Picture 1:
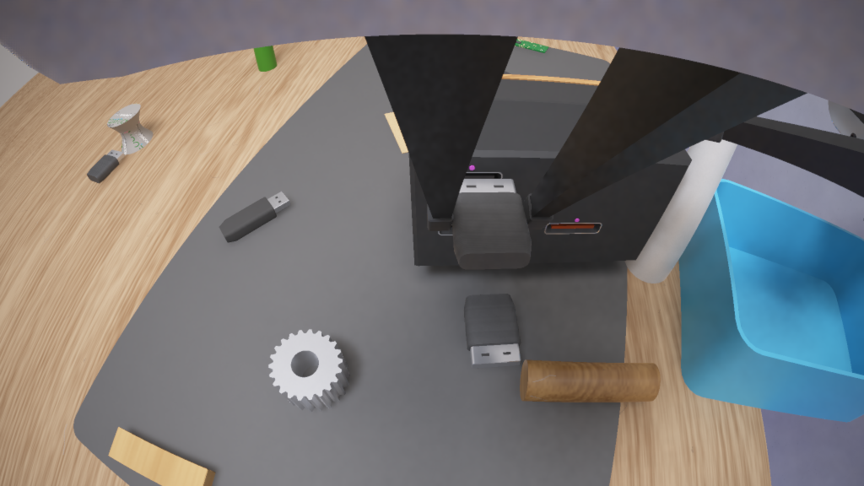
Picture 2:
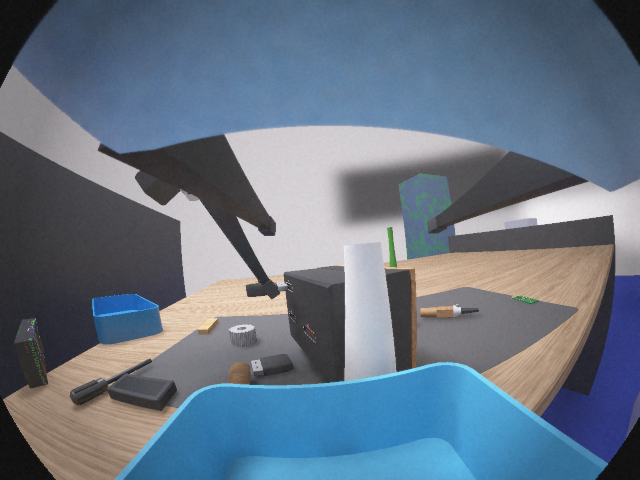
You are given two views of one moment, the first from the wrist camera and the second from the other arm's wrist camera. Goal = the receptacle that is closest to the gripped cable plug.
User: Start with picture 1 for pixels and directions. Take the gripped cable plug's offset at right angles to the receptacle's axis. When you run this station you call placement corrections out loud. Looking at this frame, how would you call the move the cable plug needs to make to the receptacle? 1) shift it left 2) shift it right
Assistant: 1
